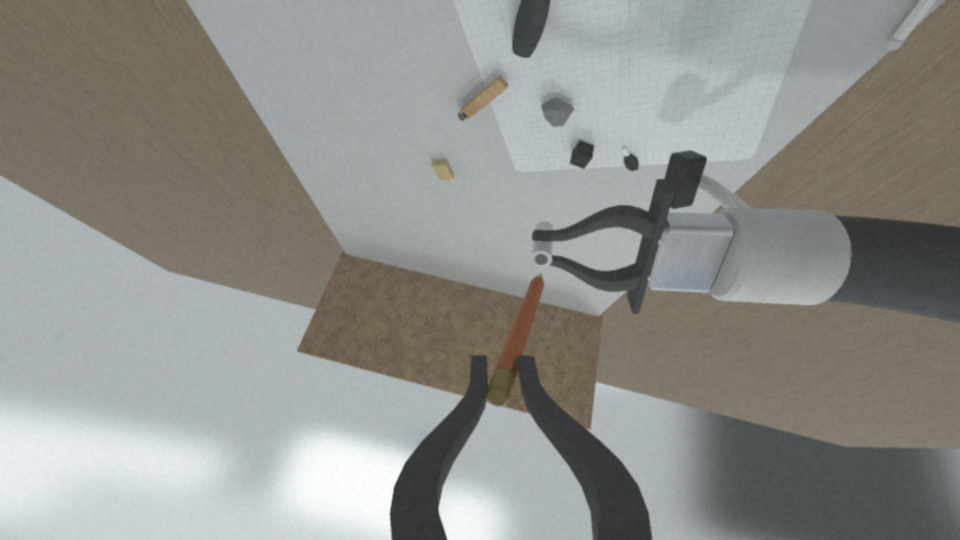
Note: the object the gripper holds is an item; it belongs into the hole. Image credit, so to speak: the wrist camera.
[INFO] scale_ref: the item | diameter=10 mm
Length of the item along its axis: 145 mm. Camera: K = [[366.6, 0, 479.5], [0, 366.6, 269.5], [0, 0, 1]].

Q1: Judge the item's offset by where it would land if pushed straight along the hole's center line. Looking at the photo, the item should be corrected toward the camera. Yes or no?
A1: Yes
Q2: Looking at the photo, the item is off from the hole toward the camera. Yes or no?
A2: No
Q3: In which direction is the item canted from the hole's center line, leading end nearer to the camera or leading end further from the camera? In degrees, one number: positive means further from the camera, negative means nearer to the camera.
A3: 15
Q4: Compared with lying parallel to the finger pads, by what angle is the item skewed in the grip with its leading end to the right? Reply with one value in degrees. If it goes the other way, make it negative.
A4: 16
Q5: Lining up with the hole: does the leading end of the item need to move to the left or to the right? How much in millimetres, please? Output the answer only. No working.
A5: left, 1.0 mm
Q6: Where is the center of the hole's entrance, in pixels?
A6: (541, 259)
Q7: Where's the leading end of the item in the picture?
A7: (540, 273)
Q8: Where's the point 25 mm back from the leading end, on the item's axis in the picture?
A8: (536, 286)
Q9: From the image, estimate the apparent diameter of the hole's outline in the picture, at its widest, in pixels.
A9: 14 px
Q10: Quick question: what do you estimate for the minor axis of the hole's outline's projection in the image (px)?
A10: 11 px
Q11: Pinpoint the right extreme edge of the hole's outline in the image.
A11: (547, 260)
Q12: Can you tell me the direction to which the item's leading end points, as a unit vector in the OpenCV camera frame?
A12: [0.27, -0.34, 0.90]
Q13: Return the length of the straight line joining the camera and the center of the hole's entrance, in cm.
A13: 29.3 cm
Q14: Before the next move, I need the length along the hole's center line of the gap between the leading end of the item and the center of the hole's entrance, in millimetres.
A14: 14.4 mm
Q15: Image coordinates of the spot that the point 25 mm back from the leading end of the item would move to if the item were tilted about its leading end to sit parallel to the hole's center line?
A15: (538, 294)
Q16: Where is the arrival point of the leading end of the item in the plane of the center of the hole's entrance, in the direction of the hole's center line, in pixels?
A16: (542, 262)
